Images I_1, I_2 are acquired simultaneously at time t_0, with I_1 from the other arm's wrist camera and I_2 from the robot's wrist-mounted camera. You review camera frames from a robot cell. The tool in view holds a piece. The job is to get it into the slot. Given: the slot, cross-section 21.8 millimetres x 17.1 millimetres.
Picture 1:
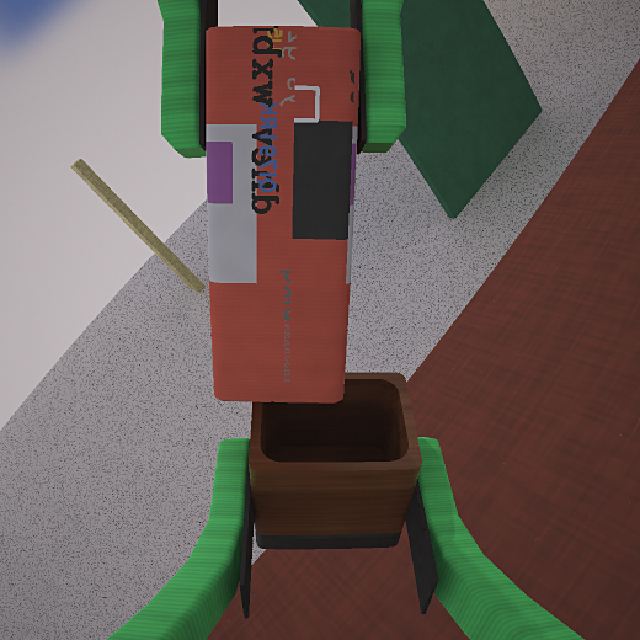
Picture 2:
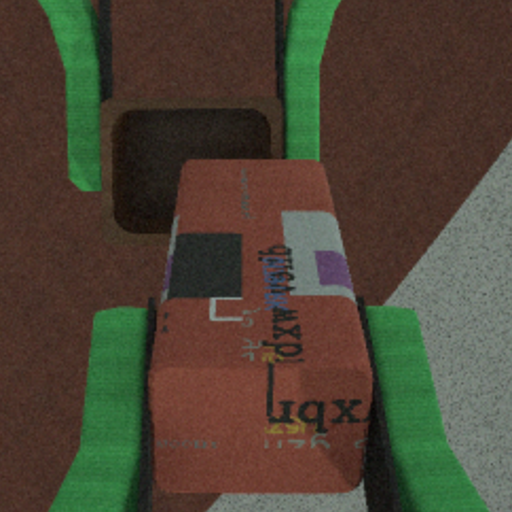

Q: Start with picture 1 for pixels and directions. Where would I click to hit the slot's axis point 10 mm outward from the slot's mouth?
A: (337, 369)
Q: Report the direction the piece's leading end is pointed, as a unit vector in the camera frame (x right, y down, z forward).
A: [-0.02, 0.92, 0.40]
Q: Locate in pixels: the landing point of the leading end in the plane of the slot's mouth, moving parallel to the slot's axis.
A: (279, 395)
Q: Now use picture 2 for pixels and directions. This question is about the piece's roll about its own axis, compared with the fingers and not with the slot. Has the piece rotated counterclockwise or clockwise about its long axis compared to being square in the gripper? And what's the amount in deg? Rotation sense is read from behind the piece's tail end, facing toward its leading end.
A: 1° counterclockwise
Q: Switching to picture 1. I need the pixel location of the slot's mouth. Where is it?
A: (333, 417)
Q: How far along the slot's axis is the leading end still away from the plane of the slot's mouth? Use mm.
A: 3.2 mm
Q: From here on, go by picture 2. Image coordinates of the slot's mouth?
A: (191, 171)
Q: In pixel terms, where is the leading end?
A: (252, 208)
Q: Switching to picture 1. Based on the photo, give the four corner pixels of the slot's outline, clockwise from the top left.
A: (263, 378), (396, 378), (411, 460), (259, 462)
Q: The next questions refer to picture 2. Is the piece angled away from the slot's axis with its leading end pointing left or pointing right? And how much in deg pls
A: 1° right
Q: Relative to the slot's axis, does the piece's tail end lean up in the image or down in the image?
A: Down
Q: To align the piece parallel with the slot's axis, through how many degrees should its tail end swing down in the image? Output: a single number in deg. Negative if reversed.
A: -16
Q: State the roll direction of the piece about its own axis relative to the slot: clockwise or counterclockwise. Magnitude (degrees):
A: 1° clockwise
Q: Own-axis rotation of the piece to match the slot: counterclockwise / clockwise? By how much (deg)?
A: 1° counterclockwise
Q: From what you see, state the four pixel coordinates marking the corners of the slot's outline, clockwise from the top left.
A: (111, 109), (270, 107), (271, 232), (113, 234)
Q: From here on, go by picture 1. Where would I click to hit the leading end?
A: (279, 380)
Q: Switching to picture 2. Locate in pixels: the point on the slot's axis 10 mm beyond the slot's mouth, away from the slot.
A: (188, 177)
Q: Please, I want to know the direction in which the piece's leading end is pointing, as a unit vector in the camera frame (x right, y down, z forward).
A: [0.07, -0.29, 0.95]
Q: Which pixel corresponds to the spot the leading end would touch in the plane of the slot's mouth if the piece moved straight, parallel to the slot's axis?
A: (251, 205)
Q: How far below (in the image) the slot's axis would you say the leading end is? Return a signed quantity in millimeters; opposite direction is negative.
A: +4.6
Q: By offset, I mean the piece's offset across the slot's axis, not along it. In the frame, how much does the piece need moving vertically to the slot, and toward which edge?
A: 4.6 mm, toward the top edge
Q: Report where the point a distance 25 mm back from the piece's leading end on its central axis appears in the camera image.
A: (255, 295)
